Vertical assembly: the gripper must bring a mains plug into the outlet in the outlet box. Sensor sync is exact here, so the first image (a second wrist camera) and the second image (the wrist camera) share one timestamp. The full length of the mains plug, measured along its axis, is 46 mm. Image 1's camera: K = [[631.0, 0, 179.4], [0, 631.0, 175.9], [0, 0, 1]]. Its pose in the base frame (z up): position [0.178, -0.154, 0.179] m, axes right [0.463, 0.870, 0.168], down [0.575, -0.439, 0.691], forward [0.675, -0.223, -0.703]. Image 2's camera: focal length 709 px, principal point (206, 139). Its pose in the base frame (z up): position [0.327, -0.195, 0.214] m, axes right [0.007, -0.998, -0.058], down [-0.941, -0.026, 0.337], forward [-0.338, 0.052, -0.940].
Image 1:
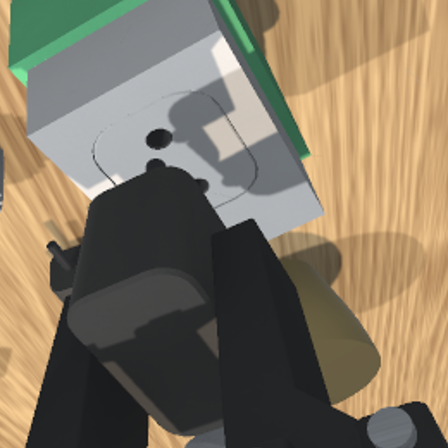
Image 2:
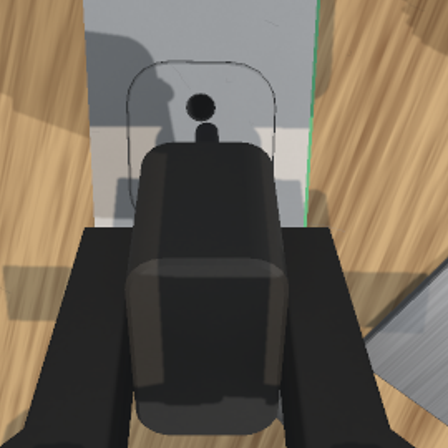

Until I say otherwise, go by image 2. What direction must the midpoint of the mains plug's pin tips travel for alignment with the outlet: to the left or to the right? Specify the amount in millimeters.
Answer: left, 2.0 mm
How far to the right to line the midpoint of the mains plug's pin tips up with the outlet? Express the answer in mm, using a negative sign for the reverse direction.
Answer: -2.0
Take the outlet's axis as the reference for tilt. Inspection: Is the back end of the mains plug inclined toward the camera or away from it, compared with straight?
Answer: The back end is inclined 13° away from the camera.
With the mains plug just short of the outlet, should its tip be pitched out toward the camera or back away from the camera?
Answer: Back away from the camera
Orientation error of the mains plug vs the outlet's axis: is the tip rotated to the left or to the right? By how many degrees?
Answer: left, 5 degrees
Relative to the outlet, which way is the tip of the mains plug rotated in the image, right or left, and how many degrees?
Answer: Left, 5 degrees
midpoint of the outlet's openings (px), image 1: (178, 164)
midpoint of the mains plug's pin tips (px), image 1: (177, 197)
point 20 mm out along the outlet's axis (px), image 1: (194, 229)
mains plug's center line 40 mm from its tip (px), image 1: (177, 336)
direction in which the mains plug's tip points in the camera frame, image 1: [0.00, -0.56, 0.83]
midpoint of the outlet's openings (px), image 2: (200, 150)
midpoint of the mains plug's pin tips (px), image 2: (206, 170)
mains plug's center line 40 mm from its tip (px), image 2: (206, 327)
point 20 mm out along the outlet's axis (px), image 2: (193, 188)
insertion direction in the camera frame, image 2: [0.06, -0.34, 0.94]
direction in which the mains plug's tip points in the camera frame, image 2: [0.00, -0.56, 0.83]
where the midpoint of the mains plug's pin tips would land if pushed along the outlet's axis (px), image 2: (209, 153)
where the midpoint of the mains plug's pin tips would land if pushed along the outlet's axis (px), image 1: (170, 166)
